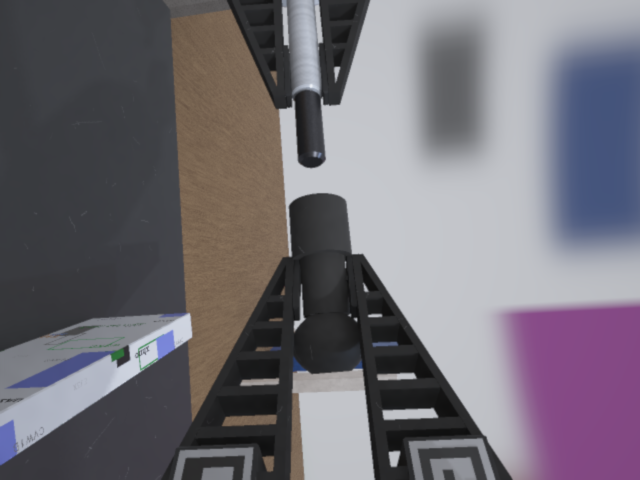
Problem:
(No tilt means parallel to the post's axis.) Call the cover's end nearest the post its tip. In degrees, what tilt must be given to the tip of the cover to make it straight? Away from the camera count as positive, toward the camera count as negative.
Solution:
+2.4°
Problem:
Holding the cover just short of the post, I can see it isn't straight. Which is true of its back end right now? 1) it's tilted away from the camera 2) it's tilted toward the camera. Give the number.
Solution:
1
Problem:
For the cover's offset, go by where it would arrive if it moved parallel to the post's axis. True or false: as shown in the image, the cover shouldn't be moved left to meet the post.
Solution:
False
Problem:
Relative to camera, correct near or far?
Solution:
Near
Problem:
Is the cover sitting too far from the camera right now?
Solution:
Yes
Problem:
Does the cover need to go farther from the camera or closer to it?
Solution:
Closer to the camera, by 17.8 mm.
